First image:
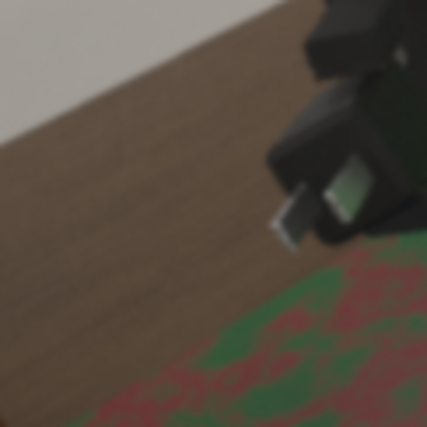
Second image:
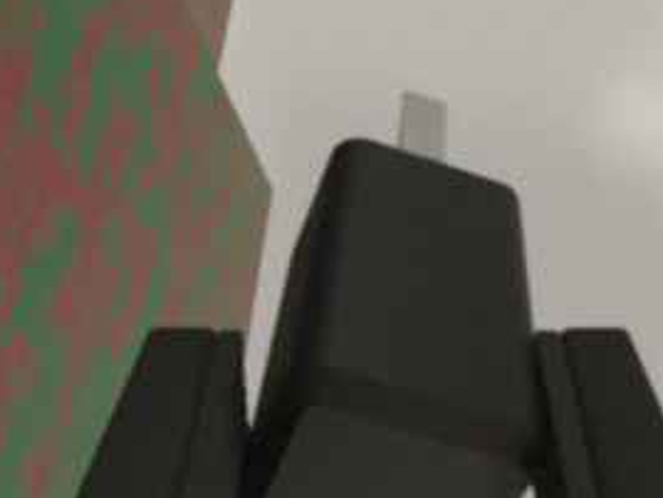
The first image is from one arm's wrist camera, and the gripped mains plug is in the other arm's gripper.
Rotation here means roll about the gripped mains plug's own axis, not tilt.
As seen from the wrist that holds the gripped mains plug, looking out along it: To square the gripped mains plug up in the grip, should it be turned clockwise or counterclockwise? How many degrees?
19° counterclockwise
